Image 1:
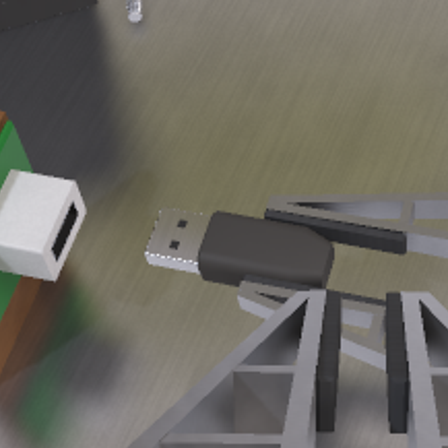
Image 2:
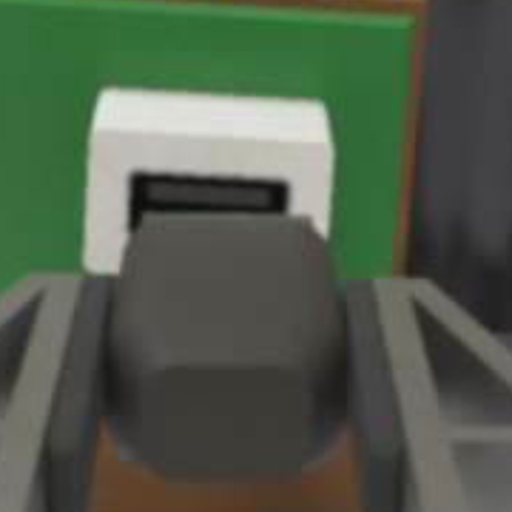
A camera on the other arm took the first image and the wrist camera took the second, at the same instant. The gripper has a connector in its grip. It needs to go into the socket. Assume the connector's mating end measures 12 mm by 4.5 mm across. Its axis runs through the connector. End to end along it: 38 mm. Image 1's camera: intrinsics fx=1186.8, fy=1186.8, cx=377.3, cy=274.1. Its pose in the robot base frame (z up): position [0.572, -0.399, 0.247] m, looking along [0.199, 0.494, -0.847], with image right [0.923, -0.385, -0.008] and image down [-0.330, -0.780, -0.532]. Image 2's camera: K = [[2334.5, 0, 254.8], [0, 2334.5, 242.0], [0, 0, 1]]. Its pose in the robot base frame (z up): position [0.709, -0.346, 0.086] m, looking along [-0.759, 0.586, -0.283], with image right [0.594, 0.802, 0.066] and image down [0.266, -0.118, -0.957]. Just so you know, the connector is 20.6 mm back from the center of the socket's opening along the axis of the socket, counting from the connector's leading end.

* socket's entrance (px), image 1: [64, 231]
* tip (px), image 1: [154, 235]
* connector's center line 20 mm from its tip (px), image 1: [244, 252]
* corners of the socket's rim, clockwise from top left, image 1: [72, 200], [78, 214], [56, 262], [51, 248]
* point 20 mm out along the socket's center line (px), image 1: [152, 248]
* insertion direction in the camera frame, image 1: [-0.97, -0.19, 0.13]
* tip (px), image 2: [228, 243]
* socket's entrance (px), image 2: [208, 208]
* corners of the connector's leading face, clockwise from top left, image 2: [144, 211], [312, 214], [311, 274], [143, 272]
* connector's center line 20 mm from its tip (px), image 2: [226, 326]
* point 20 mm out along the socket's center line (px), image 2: [206, 283]
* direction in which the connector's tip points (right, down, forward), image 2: [-0.01, -0.26, 0.96]
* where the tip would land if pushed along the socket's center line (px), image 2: [227, 169]
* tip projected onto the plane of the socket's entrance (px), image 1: [63, 217]

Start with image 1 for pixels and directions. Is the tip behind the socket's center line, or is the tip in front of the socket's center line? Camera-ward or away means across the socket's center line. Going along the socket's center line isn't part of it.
in front

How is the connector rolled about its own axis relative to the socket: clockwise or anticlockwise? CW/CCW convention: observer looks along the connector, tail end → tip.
anticlockwise

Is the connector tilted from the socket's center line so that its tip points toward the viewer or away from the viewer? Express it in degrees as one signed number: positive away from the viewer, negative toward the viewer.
1

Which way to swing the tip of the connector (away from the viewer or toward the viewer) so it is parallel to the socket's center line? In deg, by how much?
1° toward
